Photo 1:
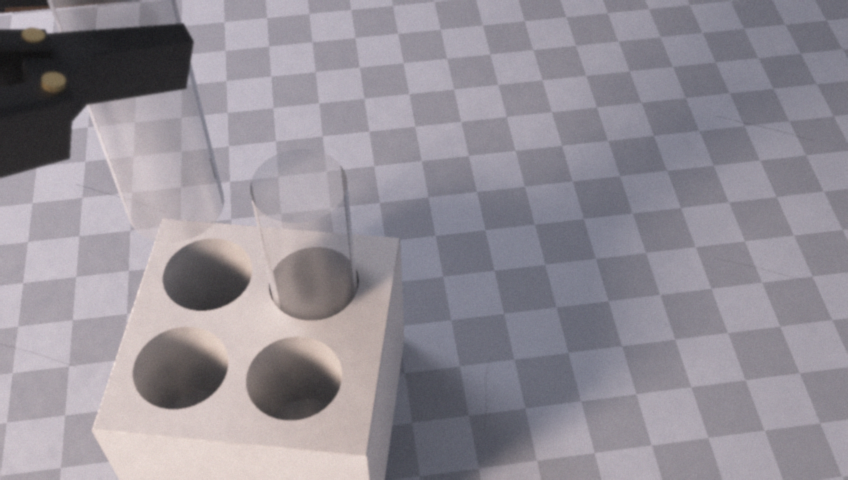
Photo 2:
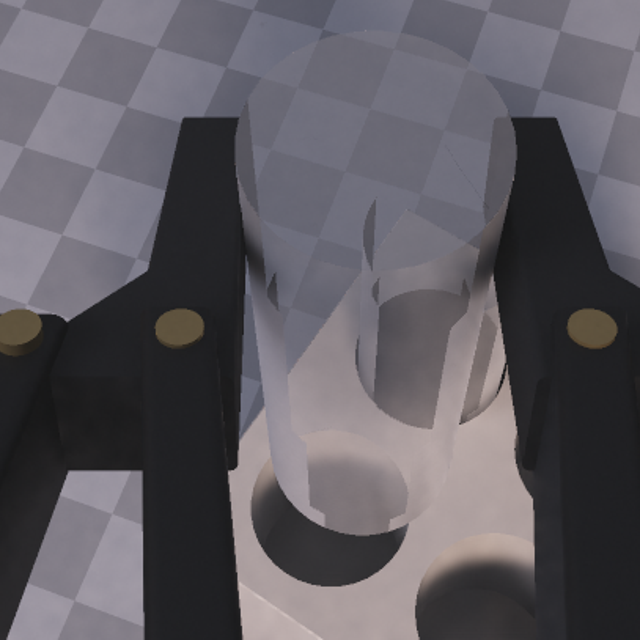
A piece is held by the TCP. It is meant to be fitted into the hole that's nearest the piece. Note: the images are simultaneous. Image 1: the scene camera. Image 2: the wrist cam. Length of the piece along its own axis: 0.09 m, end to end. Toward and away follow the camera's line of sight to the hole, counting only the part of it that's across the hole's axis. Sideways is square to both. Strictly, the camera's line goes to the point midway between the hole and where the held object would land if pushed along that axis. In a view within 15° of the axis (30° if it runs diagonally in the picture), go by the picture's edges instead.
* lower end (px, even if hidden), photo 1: (176,206)
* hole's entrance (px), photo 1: (207,273)
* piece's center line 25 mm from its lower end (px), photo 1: (159,149)
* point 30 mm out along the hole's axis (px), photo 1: (190,217)
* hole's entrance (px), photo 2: (330,506)
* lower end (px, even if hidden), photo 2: (360,447)
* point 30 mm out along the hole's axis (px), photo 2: (329,451)
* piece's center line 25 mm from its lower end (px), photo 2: (363,387)
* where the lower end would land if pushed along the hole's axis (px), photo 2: (356,526)
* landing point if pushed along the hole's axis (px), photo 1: (202,288)
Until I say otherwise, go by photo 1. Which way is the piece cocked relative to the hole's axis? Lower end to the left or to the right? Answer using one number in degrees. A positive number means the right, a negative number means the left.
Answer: 0
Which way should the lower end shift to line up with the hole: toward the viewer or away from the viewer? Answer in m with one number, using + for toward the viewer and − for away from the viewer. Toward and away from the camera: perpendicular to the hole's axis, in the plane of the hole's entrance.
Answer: -0.005
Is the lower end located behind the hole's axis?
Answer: no
